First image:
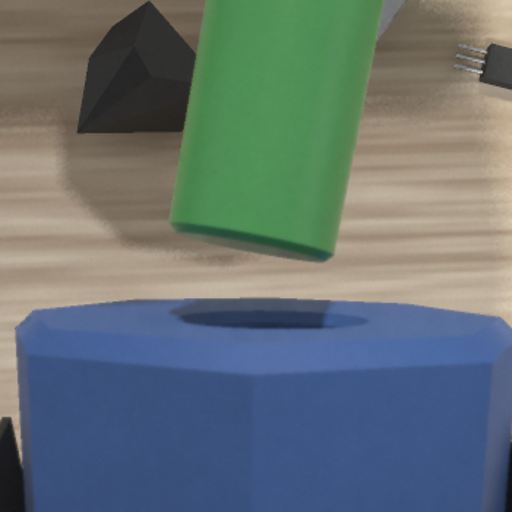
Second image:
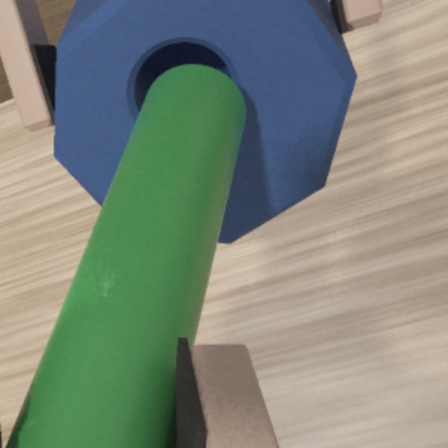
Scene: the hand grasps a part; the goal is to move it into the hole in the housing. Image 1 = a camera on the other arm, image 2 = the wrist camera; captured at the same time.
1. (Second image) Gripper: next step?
Swing the part's tail end 8 degrees to the right and 7 degrees toward the viewer, pivoting on its leading end. Shift the part 2.5 mm to the left. Then push it straight in.
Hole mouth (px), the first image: (272, 318)
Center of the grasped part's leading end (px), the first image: (250, 247)
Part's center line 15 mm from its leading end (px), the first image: (276, 104)
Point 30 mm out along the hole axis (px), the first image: (276, 21)
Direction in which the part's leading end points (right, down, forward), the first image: [-0.18, 0.97, 0.13]
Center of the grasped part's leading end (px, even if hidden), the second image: (195, 109)
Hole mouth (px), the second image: (182, 94)
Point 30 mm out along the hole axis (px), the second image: (177, 172)
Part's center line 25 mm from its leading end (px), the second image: (169, 193)
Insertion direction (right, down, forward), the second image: [0.12, -0.64, 0.76]
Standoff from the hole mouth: 7.5 mm
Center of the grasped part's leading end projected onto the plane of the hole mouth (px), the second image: (196, 92)
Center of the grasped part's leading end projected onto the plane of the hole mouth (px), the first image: (249, 318)

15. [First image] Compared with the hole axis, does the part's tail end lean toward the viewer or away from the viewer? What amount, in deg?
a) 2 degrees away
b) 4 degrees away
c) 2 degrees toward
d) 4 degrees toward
b

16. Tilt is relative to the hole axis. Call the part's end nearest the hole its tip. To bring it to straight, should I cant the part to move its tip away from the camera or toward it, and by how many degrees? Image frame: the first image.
Tip away from the camera, 4°

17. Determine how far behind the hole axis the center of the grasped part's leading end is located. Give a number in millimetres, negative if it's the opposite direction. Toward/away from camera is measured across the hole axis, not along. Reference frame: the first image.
+0.4
